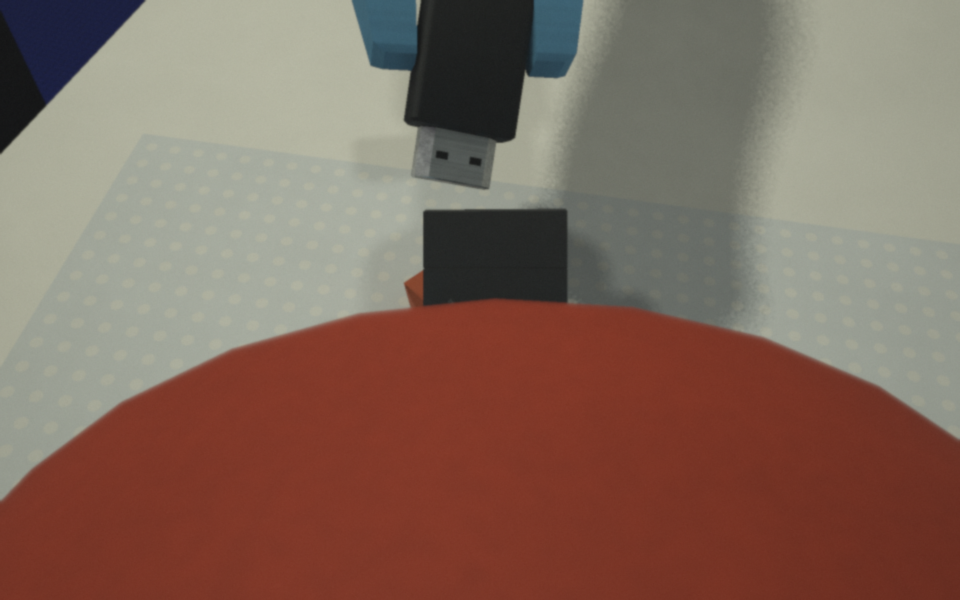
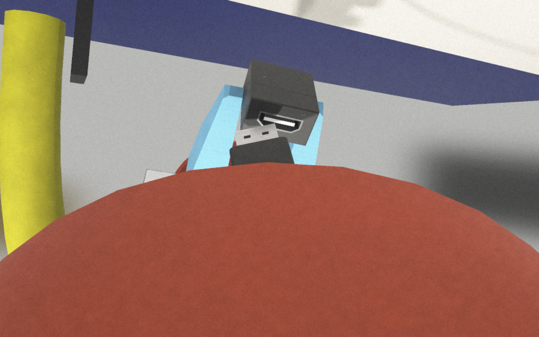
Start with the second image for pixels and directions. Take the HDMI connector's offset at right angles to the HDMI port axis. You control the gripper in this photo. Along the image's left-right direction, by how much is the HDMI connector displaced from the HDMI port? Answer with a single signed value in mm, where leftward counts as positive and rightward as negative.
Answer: +8.4 mm
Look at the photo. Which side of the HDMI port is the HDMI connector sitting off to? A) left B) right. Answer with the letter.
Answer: A
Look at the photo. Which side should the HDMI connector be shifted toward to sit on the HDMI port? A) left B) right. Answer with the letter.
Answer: B
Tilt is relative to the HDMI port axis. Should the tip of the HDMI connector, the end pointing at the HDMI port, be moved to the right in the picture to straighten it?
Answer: Yes
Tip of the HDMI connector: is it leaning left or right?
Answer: Left.
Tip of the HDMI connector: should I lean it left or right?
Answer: Right.
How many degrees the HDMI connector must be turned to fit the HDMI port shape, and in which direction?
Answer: 24° clockwise
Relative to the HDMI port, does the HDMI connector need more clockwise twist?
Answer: Yes.
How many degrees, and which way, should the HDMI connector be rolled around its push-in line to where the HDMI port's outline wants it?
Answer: 24° clockwise.
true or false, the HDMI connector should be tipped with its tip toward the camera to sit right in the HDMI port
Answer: false
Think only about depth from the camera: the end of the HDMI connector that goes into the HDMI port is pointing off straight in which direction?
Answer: Toward the camera
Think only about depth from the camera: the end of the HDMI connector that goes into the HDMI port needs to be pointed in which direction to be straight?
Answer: Away from the camera
